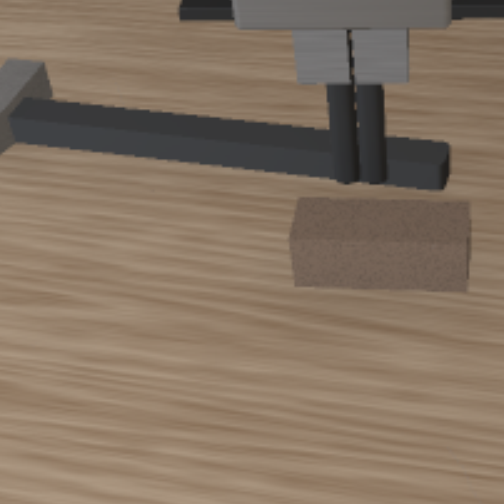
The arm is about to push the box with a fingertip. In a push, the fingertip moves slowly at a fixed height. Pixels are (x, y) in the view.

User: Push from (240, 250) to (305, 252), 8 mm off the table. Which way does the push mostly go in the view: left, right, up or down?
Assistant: right

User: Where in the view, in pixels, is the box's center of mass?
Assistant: (382, 244)

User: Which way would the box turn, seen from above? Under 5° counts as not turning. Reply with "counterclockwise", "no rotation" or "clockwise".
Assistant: no rotation
